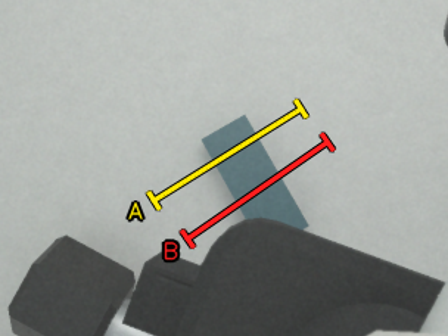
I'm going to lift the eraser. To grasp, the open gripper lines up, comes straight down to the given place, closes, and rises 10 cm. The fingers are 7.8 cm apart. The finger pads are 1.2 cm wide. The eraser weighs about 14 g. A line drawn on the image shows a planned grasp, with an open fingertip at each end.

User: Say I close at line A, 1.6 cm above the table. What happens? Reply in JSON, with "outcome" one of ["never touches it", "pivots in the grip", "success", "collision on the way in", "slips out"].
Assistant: {"outcome": "never touches it"}
